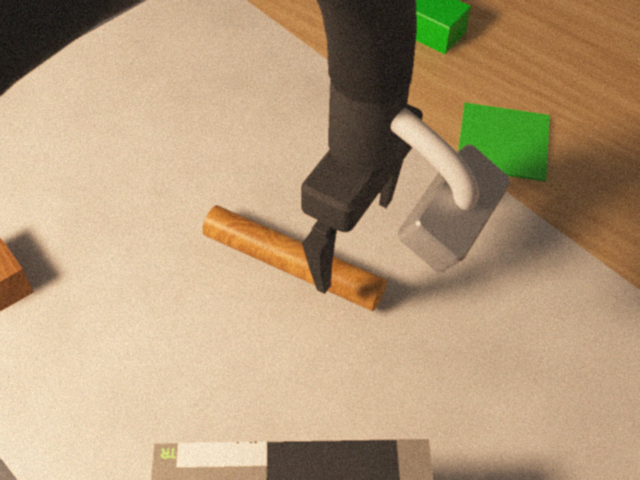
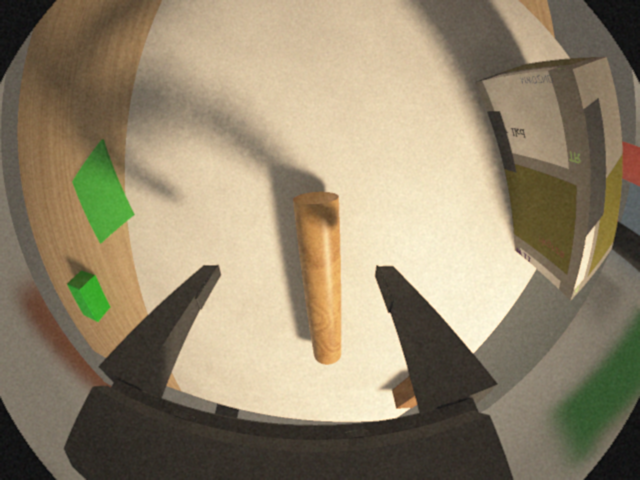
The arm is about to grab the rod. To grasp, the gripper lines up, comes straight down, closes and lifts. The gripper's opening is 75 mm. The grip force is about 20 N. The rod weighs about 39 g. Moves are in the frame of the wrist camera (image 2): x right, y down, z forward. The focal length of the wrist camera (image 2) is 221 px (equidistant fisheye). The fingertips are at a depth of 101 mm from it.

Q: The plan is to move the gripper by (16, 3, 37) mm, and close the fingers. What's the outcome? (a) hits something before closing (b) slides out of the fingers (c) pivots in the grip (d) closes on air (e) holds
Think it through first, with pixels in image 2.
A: Open fingertips: (267, 267) and (384, 267)
Their height above the table: 11 mm
Way in: clear.
The fingers overlap it by 13 mm from their tips.
Width at the pads: 24 mm
Once gripped, the pads press on it head-on.
Weight: about 39 g
Center of mass: (323, 296), 23 mm horizontally from the middle of where it's gripped
The pads can hold that.
Answer: e

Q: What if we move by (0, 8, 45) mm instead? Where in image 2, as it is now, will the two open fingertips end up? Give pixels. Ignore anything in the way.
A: (248, 272) and (358, 273)

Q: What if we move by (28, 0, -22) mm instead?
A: (263, 279) and (450, 274)

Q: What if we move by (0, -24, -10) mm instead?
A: (210, 219) and (380, 217)

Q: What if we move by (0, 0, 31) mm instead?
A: (241, 263) and (362, 263)

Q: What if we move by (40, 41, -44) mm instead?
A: (293, 410) and (486, 378)
